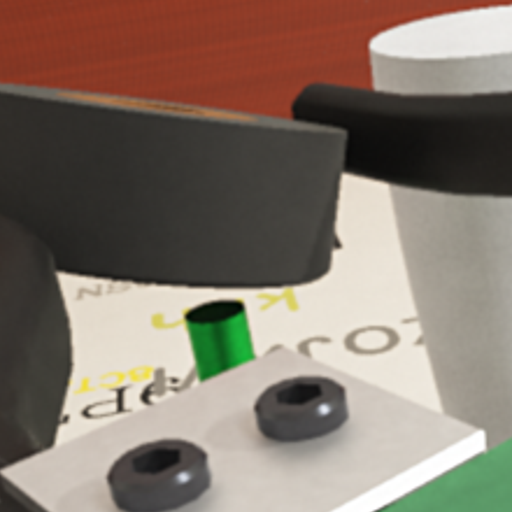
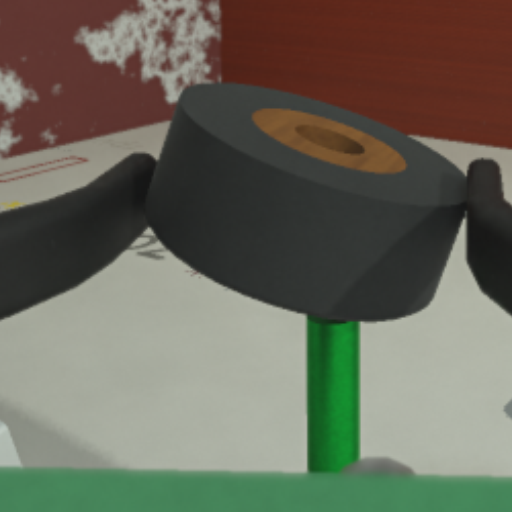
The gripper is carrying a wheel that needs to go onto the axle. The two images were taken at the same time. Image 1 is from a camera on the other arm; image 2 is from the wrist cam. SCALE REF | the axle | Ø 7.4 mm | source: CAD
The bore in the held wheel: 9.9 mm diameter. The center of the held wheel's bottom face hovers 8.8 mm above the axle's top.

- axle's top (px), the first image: (214, 311)
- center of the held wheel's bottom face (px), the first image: (148, 253)
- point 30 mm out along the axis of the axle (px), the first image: (159, 50)
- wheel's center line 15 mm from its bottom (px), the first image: (158, 117)
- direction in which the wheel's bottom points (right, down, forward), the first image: [-0.13, 0.96, 0.26]
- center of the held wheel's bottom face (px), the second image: (292, 247)
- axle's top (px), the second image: (332, 313)
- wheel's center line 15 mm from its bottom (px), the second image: (327, 147)
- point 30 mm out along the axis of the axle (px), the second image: (331, 98)
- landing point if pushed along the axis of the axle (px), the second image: (292, 308)
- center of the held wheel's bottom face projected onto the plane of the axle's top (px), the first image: (165, 324)

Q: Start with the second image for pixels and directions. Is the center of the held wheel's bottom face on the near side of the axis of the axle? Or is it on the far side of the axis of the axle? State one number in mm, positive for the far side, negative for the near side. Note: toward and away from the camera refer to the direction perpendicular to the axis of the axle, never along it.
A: 3

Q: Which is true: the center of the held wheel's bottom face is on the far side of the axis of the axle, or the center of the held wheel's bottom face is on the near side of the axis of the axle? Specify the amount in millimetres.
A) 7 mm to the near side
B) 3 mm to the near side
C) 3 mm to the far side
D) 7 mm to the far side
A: C

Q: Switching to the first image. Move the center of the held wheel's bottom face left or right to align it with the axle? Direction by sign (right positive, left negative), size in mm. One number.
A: 6

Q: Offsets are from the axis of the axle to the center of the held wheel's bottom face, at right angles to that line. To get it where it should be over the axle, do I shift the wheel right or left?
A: right
